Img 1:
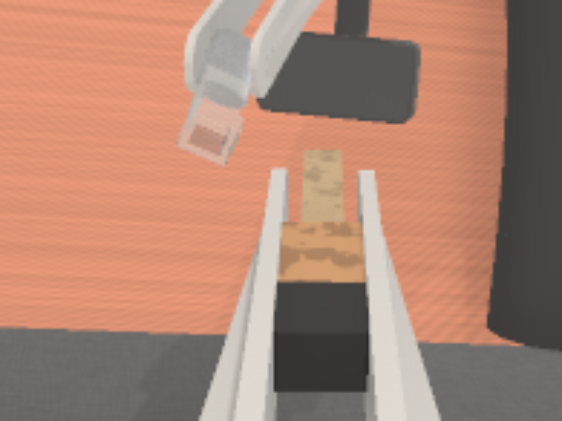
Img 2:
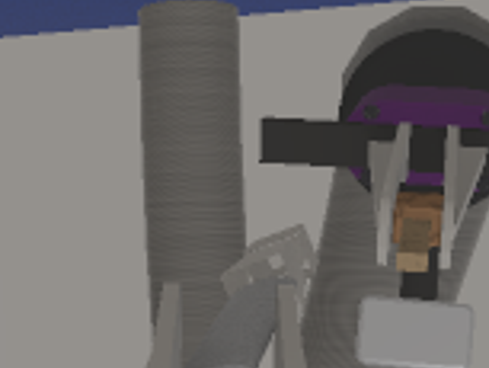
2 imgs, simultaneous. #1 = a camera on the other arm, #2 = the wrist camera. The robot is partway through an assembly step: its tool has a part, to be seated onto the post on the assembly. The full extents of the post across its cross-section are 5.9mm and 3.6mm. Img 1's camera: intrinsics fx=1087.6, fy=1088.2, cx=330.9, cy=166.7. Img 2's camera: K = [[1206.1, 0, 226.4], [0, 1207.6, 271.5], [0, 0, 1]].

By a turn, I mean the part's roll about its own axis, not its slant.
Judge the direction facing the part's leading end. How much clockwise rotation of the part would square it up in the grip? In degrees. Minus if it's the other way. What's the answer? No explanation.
-24

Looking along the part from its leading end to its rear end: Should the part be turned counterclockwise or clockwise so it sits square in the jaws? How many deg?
counterclockwise, 24 degrees

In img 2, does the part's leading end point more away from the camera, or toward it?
away

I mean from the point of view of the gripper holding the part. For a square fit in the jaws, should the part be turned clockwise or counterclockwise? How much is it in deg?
clockwise, 24 degrees

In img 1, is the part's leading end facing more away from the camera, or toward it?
toward
